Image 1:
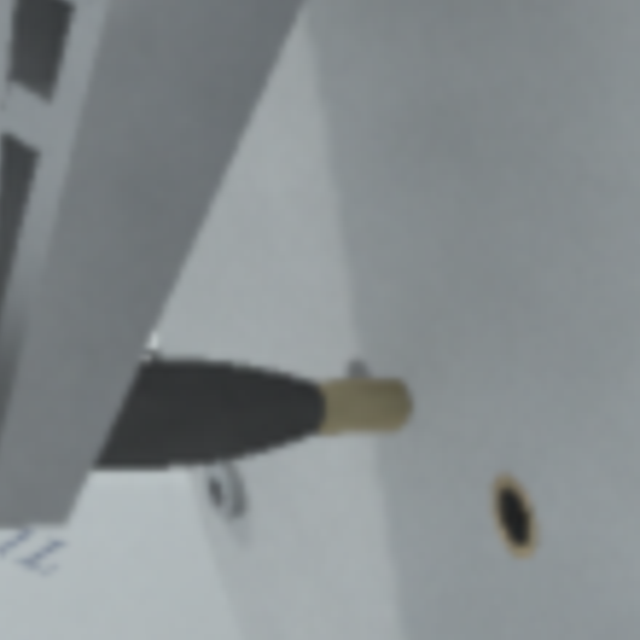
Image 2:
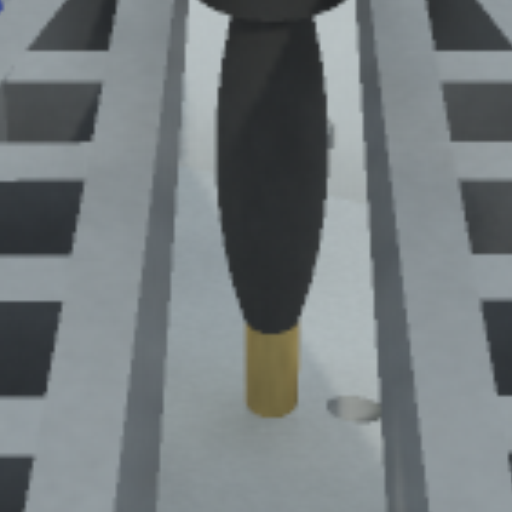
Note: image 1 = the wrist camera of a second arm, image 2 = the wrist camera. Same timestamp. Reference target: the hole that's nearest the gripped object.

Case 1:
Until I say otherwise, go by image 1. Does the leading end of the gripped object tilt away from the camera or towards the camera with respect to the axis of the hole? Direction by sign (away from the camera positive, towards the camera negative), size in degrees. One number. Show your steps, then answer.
If it were straight, the gripped object would be seen about 64° from end-on
It's seen about 51° from end-on
Its tail end leans 64 - 51 = 13° towards the camera, so its leading end points away from the camera
=> 13

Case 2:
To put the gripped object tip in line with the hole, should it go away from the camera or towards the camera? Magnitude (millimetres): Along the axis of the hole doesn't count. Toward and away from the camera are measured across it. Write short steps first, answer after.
Image 1: leading end at [395, 404], hole at [361, 387]
Image 2: leading end at [271, 400], hole at [355, 408]
Let g be the gap along the axis, d the offset away from image 1's camera, and s the offset downward in image 1
s ≈ 1.8 mm
In image 1 it looks -1.9 mm out along the axis: 0.9 g + 0.43 d = -1.9
In image 2 it looks -5.9 mm across the axis (right is positive): 0.8 d - 0.6 s = -5.9
Solving: g = 0.8 mm, d = -6.0 mm
=> 6.0 mm away

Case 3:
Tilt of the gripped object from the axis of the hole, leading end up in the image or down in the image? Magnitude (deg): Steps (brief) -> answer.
Leading end at [395, 404]
20 mm back along its center line: [159, 414]
If it were straight, that would be at [136, 481]
The difference has a component of 58.1 px up in the image
At about 15.21 px/mm, that's 58.1 / 15.21 = 3.8 mm
Its tail end leans asin(3.8 / 20) = 11° that way, so its leading end points down in the image
=> 11 degrees down
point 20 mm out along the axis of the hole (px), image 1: [106, 462]
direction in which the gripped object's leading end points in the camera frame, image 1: [0.80, -0.11, 0.58]
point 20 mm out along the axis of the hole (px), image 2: [390, 141]
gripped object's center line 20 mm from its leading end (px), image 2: [272, 165]
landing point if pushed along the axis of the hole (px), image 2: [270, 410]
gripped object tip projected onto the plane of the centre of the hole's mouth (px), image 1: [404, 402]
